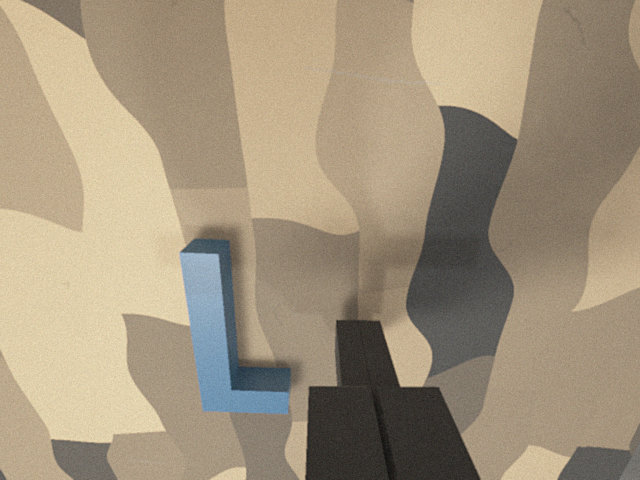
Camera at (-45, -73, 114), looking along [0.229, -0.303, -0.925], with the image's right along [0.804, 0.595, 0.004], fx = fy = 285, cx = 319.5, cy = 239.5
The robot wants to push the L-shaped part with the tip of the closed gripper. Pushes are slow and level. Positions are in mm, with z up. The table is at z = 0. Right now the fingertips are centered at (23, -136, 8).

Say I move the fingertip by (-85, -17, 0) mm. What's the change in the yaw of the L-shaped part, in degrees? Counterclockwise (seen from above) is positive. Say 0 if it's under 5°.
30
